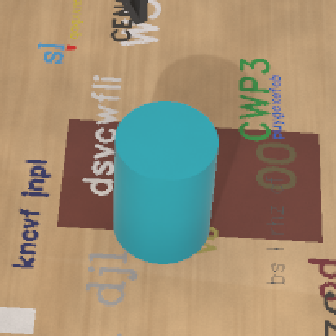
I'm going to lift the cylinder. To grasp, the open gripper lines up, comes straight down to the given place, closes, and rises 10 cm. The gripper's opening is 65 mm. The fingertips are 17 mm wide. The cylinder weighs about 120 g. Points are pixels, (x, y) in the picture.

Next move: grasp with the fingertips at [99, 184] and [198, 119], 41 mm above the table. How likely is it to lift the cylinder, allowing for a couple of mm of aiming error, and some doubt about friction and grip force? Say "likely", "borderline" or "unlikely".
borderline
